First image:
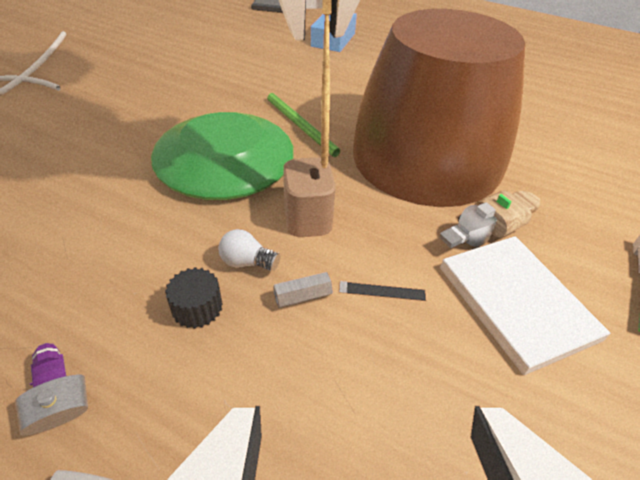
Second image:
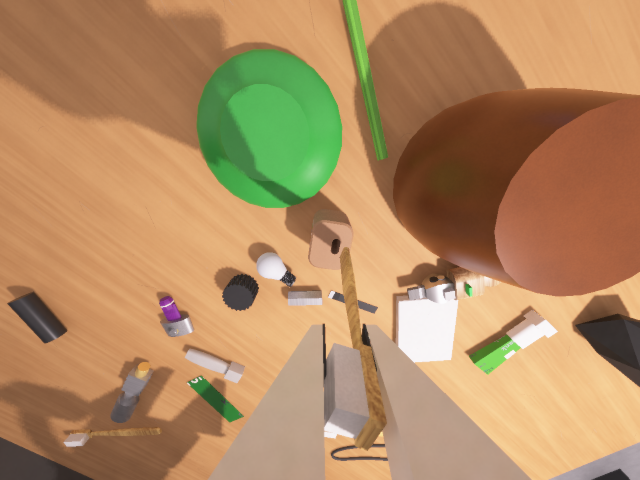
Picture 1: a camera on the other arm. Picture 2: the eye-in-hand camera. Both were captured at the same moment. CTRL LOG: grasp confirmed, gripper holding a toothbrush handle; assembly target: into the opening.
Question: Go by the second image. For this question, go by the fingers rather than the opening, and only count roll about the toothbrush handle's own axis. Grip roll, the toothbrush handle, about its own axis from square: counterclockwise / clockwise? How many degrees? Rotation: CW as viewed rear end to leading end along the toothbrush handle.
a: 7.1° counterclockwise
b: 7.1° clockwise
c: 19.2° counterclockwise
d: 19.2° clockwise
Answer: d
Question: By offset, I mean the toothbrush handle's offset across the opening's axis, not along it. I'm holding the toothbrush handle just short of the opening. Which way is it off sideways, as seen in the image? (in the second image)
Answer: Right.
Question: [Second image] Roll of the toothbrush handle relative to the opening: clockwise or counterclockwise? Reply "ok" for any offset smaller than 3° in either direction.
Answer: clockwise
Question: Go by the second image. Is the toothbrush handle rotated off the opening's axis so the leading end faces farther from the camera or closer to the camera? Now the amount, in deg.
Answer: 0.6° farther
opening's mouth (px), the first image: [314, 173]
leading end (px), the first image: [324, 165]
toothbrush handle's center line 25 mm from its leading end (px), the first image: [324, 130]
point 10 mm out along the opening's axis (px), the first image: [315, 160]
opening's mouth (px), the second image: [335, 246]
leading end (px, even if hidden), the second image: [344, 251]
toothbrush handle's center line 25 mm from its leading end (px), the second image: [346, 267]
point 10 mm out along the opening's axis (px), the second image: [336, 252]
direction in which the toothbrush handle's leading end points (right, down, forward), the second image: [0.04, -0.35, 0.94]
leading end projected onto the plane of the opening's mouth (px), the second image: [343, 248]
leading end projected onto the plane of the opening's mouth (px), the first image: [323, 173]
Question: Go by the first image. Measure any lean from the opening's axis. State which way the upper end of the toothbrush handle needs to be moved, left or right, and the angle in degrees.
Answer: Right, 1.8 degrees
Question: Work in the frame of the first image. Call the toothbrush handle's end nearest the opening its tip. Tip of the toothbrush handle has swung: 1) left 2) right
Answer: 2
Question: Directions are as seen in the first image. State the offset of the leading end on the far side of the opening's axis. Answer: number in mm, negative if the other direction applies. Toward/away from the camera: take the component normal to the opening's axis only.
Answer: +0.8
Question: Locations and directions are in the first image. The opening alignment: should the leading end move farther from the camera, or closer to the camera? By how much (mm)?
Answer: 0.8 mm closer
